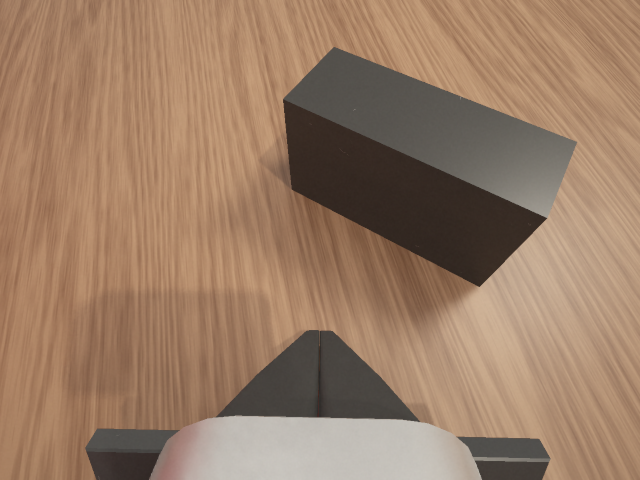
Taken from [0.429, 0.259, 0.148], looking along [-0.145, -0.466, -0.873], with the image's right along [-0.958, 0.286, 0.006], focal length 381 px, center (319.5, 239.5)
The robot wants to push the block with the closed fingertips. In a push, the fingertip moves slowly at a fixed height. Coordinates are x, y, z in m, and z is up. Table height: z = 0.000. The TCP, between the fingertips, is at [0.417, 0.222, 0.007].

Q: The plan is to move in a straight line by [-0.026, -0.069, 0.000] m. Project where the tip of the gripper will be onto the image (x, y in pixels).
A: [330, 178]

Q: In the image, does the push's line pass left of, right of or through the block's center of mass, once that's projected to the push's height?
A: Left of it

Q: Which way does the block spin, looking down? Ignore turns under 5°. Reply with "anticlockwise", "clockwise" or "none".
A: clockwise
